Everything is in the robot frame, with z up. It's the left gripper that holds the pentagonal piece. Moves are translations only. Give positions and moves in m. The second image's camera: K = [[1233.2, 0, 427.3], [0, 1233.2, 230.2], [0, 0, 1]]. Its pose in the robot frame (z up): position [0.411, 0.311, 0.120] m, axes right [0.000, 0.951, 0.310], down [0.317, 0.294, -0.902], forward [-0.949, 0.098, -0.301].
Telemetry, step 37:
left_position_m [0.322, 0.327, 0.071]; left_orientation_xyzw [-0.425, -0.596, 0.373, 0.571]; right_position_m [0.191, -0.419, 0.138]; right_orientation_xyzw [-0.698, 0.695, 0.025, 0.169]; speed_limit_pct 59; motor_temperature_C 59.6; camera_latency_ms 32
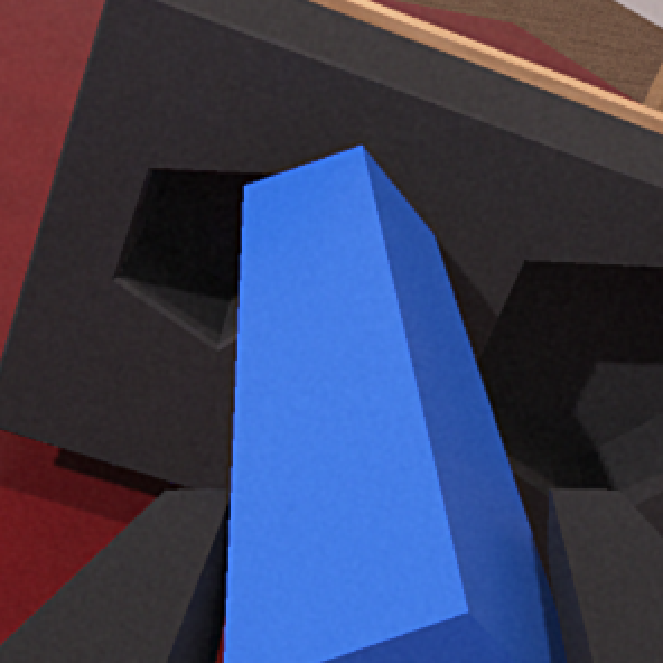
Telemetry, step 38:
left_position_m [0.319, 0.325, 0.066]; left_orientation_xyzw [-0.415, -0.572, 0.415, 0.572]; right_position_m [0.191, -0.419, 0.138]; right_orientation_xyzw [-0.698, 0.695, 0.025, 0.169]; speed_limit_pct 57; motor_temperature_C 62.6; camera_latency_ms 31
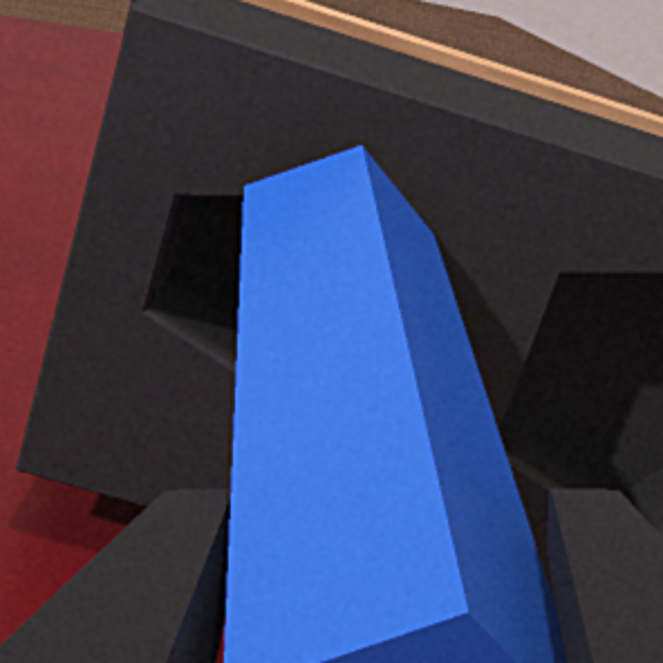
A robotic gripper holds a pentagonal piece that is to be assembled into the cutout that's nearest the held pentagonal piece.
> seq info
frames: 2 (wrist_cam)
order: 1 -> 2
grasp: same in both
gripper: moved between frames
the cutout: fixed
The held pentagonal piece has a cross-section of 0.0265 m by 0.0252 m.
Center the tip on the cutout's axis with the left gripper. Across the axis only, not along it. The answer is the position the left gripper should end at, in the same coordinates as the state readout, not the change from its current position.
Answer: [0.319, 0.315, 0.053]
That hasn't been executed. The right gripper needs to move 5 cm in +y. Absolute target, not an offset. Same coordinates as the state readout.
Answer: [0.191, -0.369, 0.138]
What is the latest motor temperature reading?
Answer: 62.6 C
